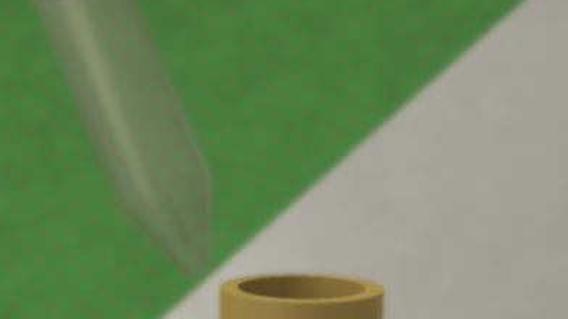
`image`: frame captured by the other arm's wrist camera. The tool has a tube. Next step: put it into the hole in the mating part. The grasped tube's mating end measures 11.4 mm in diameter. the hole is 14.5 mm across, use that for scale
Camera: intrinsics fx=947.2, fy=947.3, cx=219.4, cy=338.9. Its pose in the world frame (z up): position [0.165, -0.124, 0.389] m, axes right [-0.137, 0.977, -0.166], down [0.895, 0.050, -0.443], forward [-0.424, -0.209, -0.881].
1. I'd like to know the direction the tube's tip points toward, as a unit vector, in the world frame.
[0.83, 0.46, -0.31]
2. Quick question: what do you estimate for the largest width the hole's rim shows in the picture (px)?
128
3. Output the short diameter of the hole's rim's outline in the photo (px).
23
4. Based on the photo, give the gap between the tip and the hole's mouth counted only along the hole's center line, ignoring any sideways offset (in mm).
0.9
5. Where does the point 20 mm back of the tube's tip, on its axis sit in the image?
[137, 125]
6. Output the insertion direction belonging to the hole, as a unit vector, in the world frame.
[0.77, 0.00, -0.64]
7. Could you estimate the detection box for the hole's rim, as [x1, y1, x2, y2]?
[237, 276, 365, 299]
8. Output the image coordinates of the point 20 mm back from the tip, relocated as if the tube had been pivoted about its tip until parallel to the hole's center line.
[198, 97]
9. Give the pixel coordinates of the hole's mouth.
[301, 286]
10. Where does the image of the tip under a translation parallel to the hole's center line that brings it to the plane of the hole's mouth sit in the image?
[199, 279]
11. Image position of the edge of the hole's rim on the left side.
[237, 286]
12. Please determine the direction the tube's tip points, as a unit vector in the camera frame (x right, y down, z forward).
[0.38, 0.91, -0.18]
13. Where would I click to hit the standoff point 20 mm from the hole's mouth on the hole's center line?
[304, 105]
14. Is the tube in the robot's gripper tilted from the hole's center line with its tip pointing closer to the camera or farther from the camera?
closer
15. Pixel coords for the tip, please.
[199, 271]
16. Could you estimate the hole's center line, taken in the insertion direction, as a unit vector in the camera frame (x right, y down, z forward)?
[0.00, 0.97, 0.23]
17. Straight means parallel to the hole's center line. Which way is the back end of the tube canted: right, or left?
It's canted left.
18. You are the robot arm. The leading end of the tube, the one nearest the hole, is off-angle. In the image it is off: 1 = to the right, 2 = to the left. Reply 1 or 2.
1
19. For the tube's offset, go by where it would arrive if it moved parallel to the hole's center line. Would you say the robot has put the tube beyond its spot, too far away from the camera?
Yes
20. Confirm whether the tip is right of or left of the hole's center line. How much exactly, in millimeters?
11.8 mm left
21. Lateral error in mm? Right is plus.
-11.8 mm
